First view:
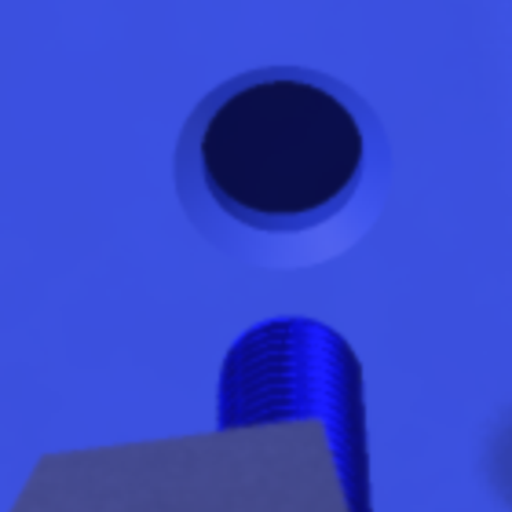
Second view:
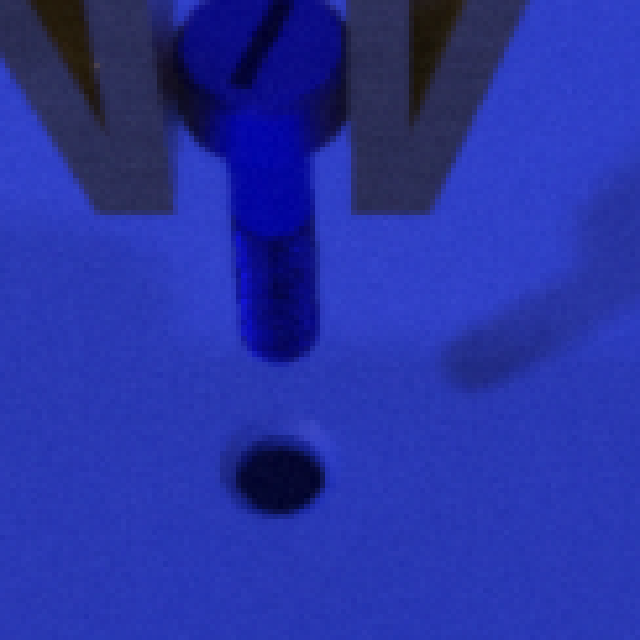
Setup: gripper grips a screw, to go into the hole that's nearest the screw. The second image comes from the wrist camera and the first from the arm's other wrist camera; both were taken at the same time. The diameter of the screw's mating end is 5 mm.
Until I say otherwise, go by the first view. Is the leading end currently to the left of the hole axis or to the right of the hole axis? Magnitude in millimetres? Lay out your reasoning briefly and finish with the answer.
Leading end at [290, 379], hole at [282, 167]
Gap along the axis ≈ 16.5 mm
Pushed straight in, it lands at [283, 181]
Its miss has a component of 0.3 px to the right
Scale that way ≈ 26.56 px/mm
Offset = 0.3 / 26.56 = 0.0 mm
=> 0.0 mm
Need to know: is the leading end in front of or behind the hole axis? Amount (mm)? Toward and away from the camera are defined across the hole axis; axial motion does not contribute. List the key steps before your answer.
The first view: leading end at [290, 379], hole at [282, 167]
The second view: leading end at [280, 332], hole at [280, 466]
Let g be the gap along the axis, d the offset away from the first view's camera, and s the offset to the right in the first view
s ≈ 0.0 mm
In the first view it looks 7.1 mm out along the axis: 0.4 g + 0.92 d = 7.1
In the second view it looks 8.2 mm out along the axis: 0.5 g - 0.16 d + 0.85 s = 8.2
Solving: g = 16.6 mm, d = 0.5 mm
=> 0.5 mm behind
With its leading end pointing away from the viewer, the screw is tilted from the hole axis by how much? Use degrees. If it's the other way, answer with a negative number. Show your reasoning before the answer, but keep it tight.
If it were straight, the screw would be seen about 26° from end-on
It's seen about 26° from end-on
Its tail end leans 26 - 26 = 0°
=> 0
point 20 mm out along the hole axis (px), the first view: [290, 411]
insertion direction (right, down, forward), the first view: [0.00, -0.26, 0.97]
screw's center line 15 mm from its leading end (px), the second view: [270, 188]
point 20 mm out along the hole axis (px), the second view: [268, 300]
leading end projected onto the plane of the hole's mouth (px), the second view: [288, 466]
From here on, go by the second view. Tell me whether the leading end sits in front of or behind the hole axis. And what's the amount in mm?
0.1 mm in front
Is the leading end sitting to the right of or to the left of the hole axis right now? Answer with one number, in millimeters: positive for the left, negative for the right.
-0.6
